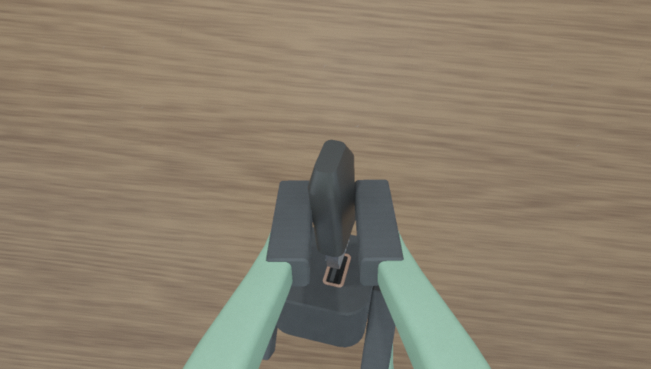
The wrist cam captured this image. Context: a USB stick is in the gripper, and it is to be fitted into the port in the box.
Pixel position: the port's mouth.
[337, 268]
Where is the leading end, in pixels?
[338, 252]
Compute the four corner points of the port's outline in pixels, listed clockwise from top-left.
[334, 253], [348, 256], [340, 285], [325, 281]
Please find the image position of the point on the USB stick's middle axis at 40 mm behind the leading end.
[331, 176]
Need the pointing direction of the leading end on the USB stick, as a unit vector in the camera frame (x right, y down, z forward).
[0.06, 0.63, 0.78]
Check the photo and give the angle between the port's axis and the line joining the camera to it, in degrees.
38°
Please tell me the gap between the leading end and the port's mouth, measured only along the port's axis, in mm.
9 mm
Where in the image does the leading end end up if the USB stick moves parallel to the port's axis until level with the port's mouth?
[337, 268]
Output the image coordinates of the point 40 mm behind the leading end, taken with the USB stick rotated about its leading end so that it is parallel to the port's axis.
[342, 158]
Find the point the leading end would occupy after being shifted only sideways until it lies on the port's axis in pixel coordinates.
[337, 252]
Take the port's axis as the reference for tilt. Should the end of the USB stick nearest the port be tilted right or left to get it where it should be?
left
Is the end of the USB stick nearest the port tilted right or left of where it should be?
right
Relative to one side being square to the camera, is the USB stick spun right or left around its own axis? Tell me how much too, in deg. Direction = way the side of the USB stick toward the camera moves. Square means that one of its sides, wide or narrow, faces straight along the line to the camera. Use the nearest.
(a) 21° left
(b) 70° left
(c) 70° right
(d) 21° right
a
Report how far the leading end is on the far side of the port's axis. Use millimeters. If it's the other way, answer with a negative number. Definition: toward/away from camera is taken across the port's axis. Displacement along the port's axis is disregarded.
0
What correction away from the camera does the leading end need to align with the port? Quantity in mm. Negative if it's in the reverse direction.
0
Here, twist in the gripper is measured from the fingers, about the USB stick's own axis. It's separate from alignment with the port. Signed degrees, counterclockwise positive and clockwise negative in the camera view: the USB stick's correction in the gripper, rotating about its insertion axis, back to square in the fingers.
18°
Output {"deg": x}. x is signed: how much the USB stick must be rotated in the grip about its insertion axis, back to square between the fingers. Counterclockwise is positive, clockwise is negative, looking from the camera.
{"deg": 18}
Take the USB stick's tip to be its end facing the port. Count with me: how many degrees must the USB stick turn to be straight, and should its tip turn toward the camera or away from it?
10 degrees, toward the camera.
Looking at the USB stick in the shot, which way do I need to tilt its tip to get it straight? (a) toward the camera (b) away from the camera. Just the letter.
a
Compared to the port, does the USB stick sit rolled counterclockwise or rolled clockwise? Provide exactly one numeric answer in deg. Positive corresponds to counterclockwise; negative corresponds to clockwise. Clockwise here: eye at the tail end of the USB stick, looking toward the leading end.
-4
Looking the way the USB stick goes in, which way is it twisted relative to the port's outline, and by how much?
Clockwise, 4°
